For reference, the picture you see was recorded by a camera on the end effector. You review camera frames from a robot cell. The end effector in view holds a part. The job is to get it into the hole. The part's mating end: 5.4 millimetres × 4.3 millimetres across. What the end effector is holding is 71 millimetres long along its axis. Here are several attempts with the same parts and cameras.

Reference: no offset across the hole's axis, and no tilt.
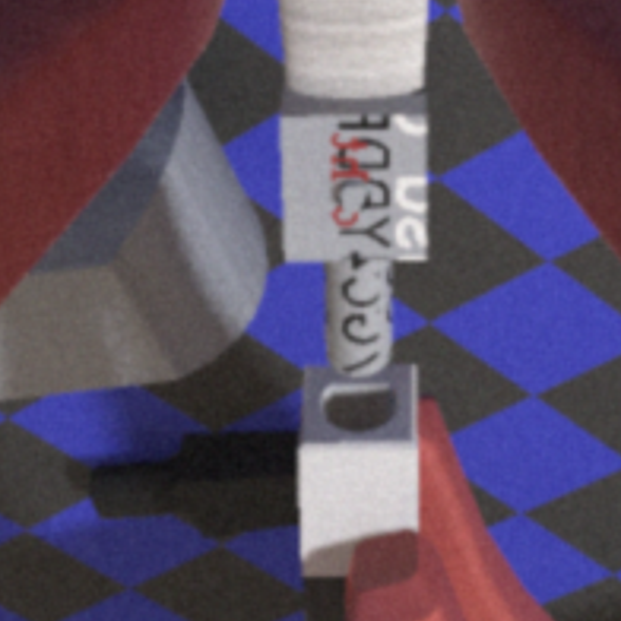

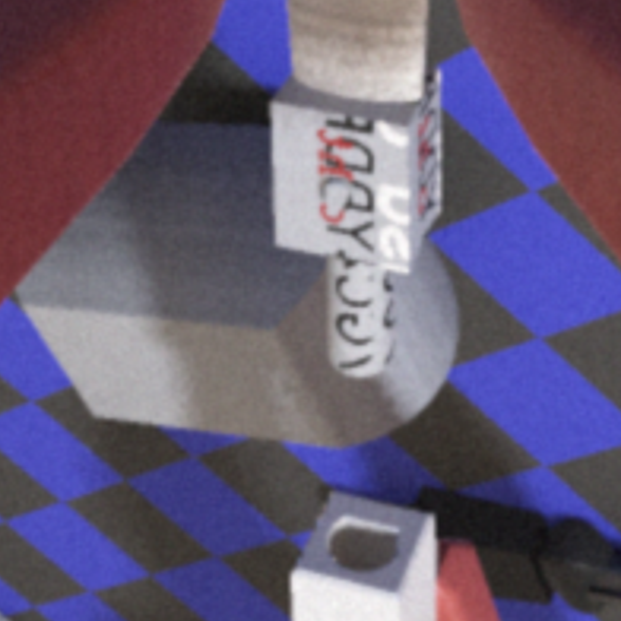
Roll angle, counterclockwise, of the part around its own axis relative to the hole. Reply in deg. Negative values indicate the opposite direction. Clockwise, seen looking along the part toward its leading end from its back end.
0
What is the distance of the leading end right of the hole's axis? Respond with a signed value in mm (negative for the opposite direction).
0.1
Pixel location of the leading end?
(361, 354)
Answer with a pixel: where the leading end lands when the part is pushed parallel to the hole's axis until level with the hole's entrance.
(365, 541)
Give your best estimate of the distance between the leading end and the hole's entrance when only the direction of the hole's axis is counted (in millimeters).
19.9 mm

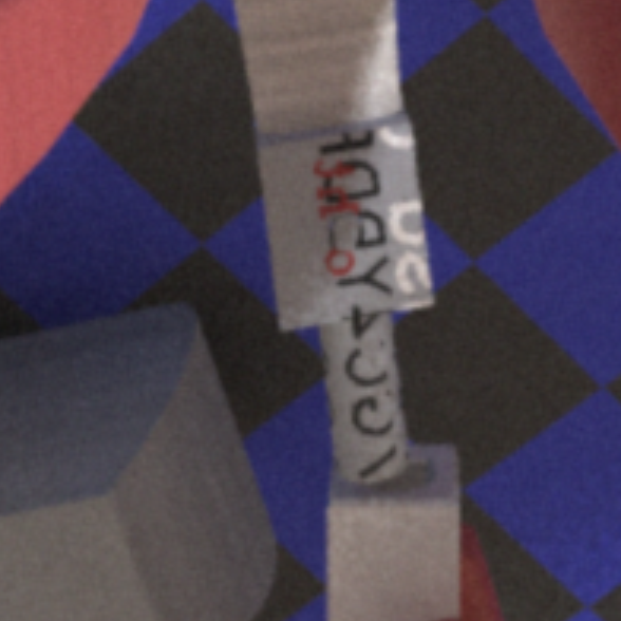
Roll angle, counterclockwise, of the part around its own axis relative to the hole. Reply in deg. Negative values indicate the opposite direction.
7
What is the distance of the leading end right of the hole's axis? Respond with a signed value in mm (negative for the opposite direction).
-1.6
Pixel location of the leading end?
(373, 465)
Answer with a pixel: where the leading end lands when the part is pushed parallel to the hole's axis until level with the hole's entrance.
(373, 495)
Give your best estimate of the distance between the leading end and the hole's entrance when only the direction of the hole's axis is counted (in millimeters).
2.2 mm

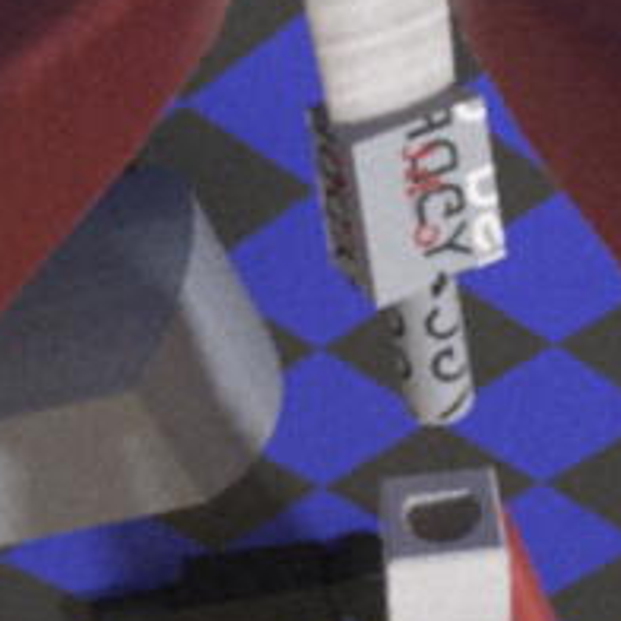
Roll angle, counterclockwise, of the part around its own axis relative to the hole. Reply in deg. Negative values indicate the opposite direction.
23
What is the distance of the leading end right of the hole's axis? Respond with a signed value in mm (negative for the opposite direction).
0.2
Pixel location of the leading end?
(439, 404)
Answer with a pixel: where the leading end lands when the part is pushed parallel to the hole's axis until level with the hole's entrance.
(445, 534)
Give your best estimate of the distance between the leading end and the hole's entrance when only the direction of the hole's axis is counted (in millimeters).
12.7 mm

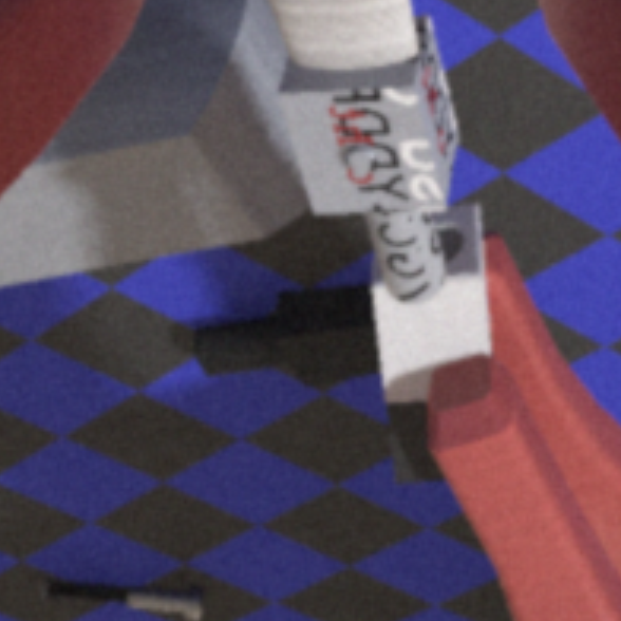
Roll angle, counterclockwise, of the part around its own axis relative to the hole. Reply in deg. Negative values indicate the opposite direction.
-10
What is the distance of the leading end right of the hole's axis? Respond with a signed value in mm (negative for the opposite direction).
-1.2
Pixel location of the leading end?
(416, 280)
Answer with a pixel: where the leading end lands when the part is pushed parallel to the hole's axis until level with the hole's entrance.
(417, 284)
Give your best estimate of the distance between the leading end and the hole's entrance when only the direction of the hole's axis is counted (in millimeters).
0.5 mm

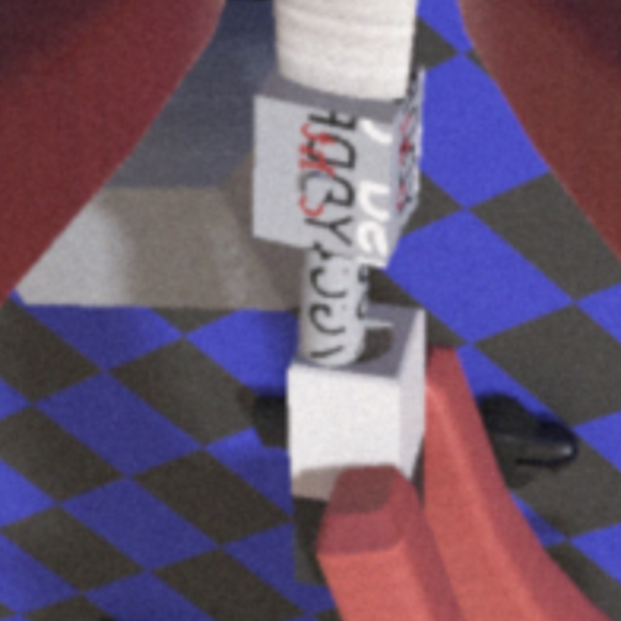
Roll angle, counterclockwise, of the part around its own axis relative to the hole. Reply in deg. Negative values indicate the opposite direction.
-5
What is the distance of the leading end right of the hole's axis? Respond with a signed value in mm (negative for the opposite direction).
-2.2
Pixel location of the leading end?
(332, 343)
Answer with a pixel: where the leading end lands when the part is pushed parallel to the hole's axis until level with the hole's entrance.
(332, 375)
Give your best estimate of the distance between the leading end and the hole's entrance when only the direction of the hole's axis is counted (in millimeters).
3.4 mm

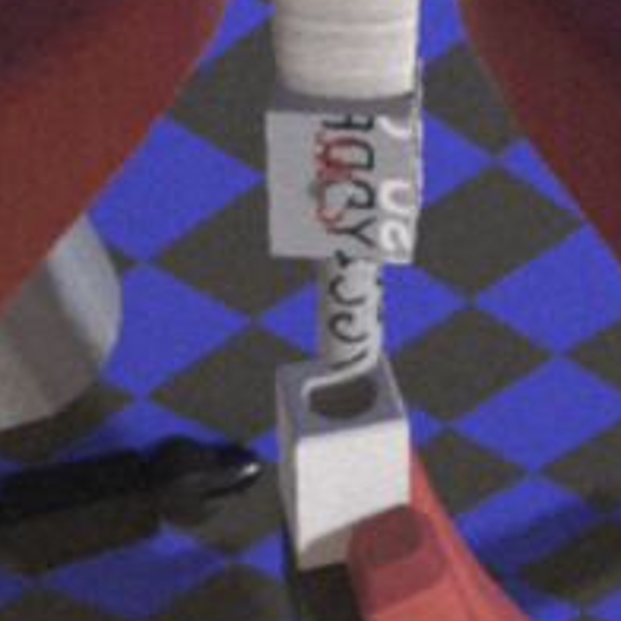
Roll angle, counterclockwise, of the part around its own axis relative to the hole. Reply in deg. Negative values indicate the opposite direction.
-20
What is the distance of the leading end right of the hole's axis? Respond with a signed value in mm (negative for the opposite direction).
0.8
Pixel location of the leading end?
(349, 352)
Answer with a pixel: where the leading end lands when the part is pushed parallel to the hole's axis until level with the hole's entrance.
(350, 424)
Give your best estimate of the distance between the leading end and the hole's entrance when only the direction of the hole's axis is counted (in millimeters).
7.5 mm

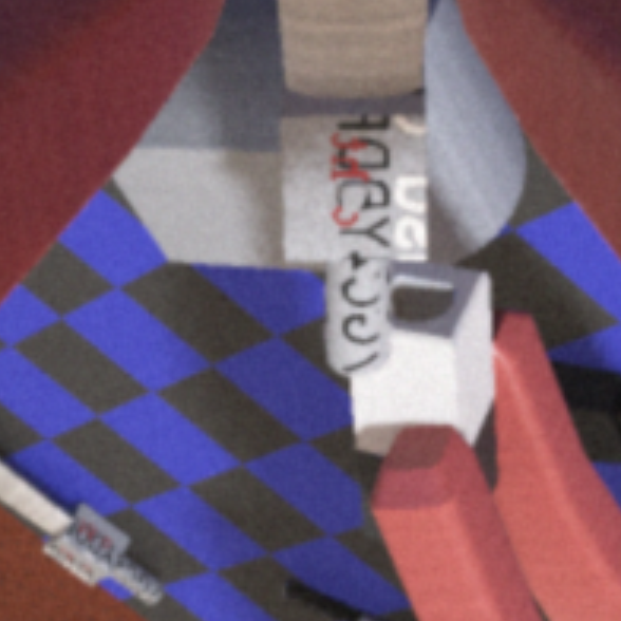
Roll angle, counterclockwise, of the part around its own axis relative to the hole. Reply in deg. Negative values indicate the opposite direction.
20
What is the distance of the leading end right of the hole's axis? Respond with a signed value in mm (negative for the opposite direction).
-5.4
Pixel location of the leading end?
(358, 354)
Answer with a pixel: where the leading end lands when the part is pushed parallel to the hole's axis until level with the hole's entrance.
(359, 365)
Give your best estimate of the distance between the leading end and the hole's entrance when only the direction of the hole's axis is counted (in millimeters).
1.1 mm
